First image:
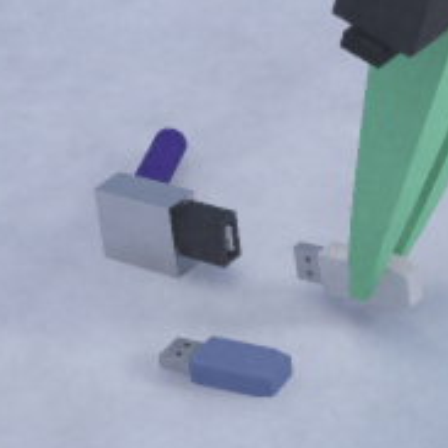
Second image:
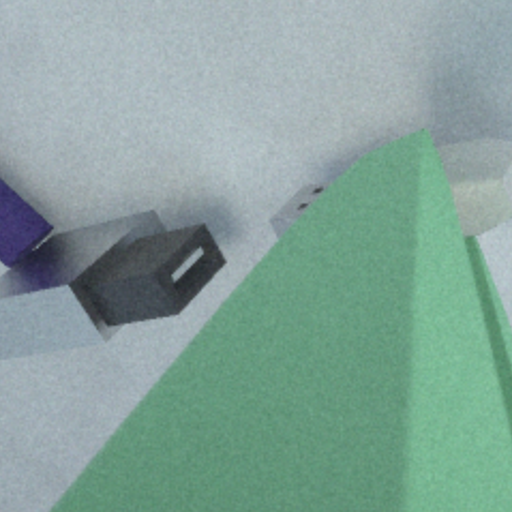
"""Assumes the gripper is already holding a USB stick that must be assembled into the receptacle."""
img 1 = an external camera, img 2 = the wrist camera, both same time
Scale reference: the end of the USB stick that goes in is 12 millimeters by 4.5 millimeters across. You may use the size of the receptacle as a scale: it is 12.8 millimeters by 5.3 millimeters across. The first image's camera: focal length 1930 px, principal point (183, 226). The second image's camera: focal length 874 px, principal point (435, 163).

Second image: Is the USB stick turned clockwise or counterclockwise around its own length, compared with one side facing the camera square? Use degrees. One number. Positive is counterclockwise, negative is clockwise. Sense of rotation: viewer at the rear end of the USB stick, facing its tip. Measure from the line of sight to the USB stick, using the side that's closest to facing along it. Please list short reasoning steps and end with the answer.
Across its tip, its midline runs from (285, 202) to (295, 223)
Square to the camera, that would run from (289, 200) to (292, 225)
So it's rolled about 27° counterclockwise
Final answer: 27
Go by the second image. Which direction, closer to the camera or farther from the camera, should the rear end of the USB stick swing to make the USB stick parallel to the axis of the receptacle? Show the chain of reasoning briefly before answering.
If it were straight, the USB stick would be seen about 52° from end-on
It's seen about 50° from end-on
Its rear end leans 52 - 50 = 2° closer to the camera, so its tip points farther from the camera
Final answer: farther
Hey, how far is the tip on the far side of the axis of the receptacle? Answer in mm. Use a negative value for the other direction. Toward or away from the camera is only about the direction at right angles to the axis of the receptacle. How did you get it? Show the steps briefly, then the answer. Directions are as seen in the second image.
The second image: tip at (290, 212), receptacle at (193, 267)
The first image: tip at (299, 260), receptacle at (231, 240)
Let g be the gap along the axis, d the offset away from the second image's camera, and s the offset downward in the second image
s ≈ -6.0 mm
In the second image it looks 18.0 mm out along the axis: 0.72 g + 0.7 d + 0.02 s = 18.0
In the first image it looks 0.5 mm across the axis (down is positive): 0.98 d + 0.2 s = 0.5
Solving: g = 23.5 mm, d = 1.7 mm
Final answer: 1.7
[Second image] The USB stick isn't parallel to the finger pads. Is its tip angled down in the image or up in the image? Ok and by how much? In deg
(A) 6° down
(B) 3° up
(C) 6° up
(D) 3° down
B
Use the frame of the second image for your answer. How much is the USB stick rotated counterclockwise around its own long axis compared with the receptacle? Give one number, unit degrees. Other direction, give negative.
0
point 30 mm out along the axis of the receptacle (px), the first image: (306, 260)
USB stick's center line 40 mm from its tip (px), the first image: (400, 283)
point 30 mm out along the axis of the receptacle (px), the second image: (320, 241)
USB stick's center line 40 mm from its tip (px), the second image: (488, 184)
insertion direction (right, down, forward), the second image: [-0.86, 0.20, 0.46]
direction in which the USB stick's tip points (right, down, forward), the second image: [-0.85, 0.14, 0.50]
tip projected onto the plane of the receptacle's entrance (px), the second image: (193, 234)
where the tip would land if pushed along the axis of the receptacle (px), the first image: (240, 244)
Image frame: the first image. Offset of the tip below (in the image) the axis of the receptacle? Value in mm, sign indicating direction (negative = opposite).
0.5
